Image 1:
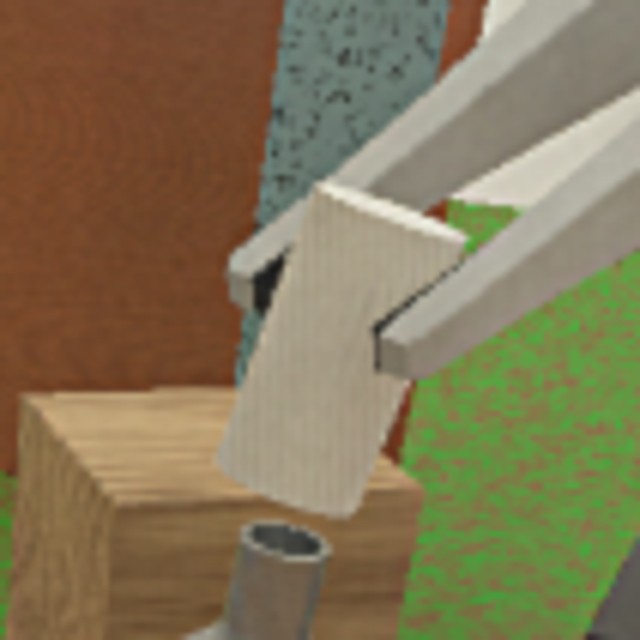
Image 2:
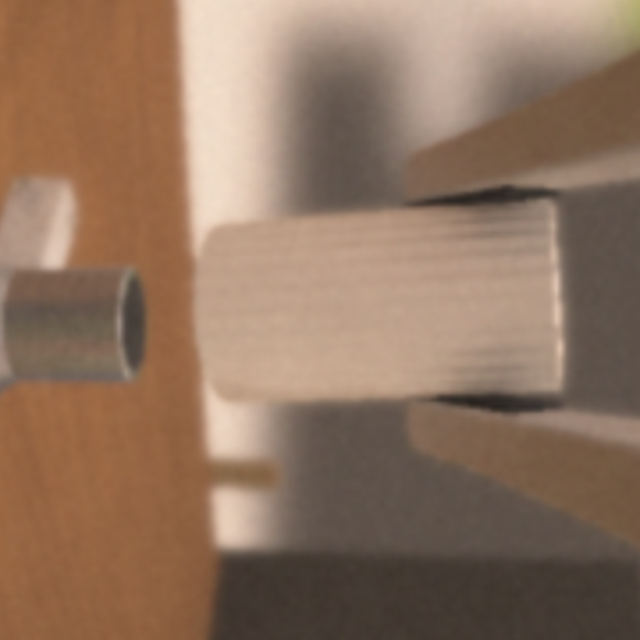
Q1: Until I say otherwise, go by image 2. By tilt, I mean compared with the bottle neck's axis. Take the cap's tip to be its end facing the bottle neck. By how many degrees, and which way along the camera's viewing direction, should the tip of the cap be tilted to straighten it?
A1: 9.4° toward the camera

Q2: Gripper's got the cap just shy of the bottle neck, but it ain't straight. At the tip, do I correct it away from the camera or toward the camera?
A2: Toward

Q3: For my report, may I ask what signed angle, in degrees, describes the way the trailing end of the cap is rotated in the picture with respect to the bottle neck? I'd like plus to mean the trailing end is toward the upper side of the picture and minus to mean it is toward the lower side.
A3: +2.7°

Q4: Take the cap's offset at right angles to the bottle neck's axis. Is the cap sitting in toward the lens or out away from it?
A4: out

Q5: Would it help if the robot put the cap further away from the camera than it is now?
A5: No

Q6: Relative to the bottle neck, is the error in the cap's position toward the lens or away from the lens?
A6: Away from the lens

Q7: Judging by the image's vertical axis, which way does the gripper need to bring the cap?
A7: Down

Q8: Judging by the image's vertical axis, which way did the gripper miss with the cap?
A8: Up

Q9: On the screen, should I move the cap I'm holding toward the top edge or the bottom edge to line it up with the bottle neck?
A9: bottom
